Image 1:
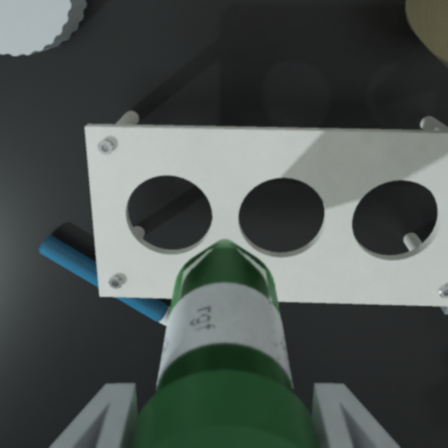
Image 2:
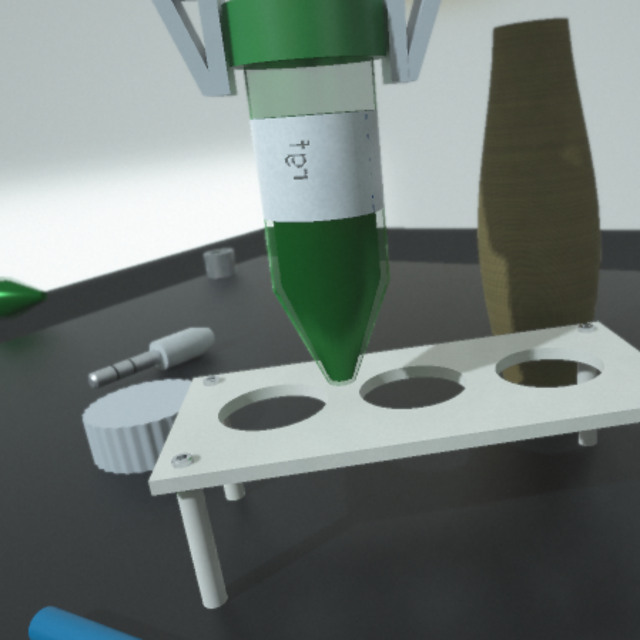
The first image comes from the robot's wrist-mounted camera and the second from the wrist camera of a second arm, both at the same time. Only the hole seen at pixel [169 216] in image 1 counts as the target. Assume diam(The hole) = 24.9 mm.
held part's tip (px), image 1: (224, 248)
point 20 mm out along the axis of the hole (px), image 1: (157, 249)
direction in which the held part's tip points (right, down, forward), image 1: [0.00, -0.35, 0.94]
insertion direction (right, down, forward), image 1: [0.03, -0.34, 0.94]
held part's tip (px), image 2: (341, 380)
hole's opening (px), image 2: (273, 405)
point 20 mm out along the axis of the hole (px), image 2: (258, 322)
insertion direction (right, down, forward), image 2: [0.11, 0.94, 0.33]
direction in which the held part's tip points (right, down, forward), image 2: [0.07, 0.94, 0.33]
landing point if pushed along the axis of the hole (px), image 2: (345, 407)
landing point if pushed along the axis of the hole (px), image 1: (225, 237)
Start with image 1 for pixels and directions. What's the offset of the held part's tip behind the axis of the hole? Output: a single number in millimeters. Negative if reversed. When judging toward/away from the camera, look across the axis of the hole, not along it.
+3
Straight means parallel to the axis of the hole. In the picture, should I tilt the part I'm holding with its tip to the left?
No
